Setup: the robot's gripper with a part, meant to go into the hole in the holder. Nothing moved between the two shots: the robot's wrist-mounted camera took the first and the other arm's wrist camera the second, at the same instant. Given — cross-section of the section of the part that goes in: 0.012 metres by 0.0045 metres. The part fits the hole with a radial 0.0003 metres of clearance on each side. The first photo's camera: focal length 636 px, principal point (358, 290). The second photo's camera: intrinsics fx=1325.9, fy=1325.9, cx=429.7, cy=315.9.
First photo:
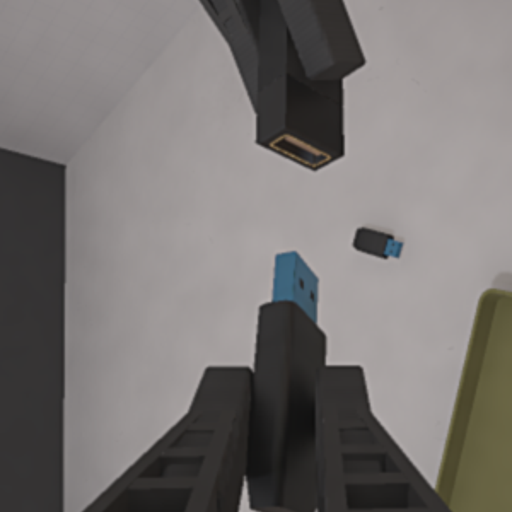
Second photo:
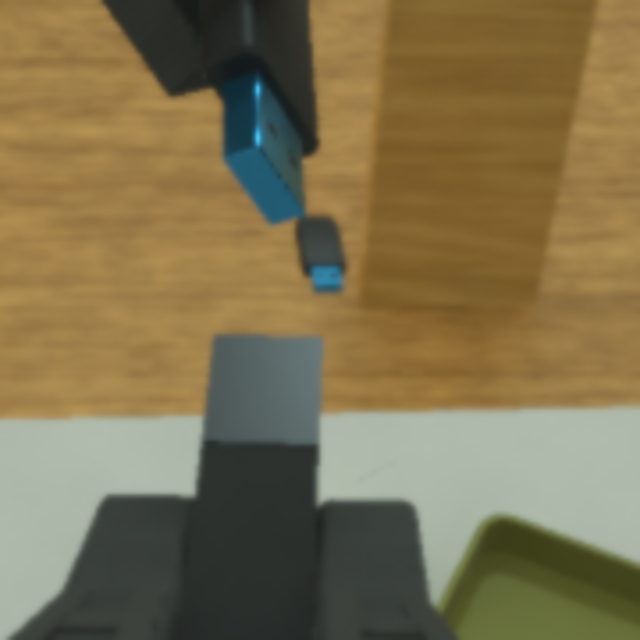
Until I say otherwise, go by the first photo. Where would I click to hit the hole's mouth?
(300, 151)

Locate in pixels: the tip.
(297, 266)

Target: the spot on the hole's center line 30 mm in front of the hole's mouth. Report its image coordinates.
(300, 279)

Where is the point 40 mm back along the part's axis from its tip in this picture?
(285, 469)

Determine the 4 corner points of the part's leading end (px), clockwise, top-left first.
(274, 253), (296, 249), (319, 278), (299, 281)

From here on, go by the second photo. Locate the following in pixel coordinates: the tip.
(265, 189)

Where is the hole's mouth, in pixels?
(269, 396)

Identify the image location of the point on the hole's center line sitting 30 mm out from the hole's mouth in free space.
(283, 195)

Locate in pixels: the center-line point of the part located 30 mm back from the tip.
(258, 10)

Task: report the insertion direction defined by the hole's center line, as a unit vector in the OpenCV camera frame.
[0.03, 0.70, -0.71]

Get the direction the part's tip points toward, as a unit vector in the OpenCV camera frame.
[0.10, 0.79, -0.61]

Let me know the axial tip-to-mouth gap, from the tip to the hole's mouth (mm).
28.2 mm

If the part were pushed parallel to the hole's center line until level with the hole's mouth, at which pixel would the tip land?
(248, 379)

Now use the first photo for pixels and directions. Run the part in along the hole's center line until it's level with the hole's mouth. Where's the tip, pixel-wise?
(298, 143)

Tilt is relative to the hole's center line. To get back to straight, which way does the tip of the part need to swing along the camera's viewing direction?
Toward the camera

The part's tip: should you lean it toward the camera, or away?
toward

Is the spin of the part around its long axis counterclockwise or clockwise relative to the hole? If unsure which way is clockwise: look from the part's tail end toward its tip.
Clockwise

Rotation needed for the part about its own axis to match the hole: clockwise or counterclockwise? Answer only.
Counterclockwise

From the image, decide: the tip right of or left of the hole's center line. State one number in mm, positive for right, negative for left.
-0.5

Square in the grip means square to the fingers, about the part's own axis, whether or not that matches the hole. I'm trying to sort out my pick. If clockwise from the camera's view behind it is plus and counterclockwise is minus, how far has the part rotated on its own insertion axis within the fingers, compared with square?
-22.2°

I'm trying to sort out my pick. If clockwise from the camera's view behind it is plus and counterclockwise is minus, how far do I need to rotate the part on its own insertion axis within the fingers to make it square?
22.2°

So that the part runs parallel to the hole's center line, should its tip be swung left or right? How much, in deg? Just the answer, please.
Left, 2.5 degrees

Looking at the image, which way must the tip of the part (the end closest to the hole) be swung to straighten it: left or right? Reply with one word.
left

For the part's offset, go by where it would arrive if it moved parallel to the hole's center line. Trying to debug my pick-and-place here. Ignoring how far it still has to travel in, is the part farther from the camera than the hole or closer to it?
Closer

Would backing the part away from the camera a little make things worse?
No

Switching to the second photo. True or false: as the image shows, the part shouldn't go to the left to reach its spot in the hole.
True
